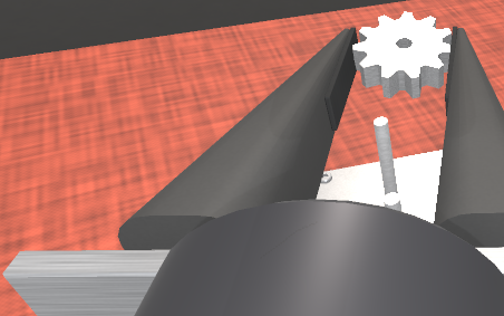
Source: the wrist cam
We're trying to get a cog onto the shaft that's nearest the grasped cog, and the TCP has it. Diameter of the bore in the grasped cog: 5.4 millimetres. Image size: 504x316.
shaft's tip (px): [380, 121]
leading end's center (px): [405, 63]
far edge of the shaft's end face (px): [380, 116]
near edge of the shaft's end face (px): [380, 125]
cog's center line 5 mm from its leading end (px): [404, 52]
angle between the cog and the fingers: 83°
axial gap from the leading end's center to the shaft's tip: 26.6 mm

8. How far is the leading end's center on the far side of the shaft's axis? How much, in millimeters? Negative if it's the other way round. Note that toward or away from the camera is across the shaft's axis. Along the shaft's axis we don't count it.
-4.1

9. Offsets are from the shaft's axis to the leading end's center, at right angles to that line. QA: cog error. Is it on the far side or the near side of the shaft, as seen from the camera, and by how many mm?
Near side, 4.1 mm

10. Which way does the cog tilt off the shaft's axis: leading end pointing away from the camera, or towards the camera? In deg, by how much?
10° away
